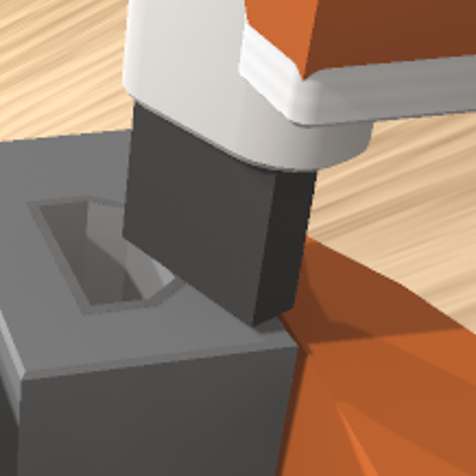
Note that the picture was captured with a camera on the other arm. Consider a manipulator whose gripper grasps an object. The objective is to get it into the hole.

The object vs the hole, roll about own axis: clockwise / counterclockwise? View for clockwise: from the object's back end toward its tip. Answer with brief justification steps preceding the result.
Across its tip, its midline runs from [154, 225] to [286, 314]
Matched to the hole, that would run from [181, 219] to [256, 322]
So it's rolled about 22° counterclockwise
=> Counterclockwise
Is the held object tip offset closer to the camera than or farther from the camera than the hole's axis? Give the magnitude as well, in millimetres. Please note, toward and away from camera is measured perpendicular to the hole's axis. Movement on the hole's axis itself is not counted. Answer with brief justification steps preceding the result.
Tip at [216, 267], hole at [107, 247]
Gap along the axis ≈ 0.4 mm
Pushed straight in, it lands at [215, 271]
Its miss has a component of 7.2 px closer to the camera
Scale that way ≈ 7.08 px/mm
Offset = 7.2 / 7.08 = 1.0 mm
=> 1.0 mm closer
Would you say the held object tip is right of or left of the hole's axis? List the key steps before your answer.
Tip at [216, 267], hole at [107, 247]
Gap along the axis ≈ 0.4 mm
Pushed straight in, it lands at [215, 271]
Its miss has a component of 110.4 px right
Scale that way ≈ 12.82 px/mm
Offset = 110.4 / 12.82 = 8.6 mm
=> Right
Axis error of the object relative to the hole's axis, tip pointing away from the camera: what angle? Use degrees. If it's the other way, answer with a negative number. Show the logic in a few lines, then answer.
If it were straight, the object would be seen about 55° from end-on
It's seen about 55° from end-on
Its back end leans 55 - 55 = 0°
=> 0
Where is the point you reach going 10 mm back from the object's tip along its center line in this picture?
[231, 158]
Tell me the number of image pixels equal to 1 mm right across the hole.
12.4
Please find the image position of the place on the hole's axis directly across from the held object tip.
[107, 243]
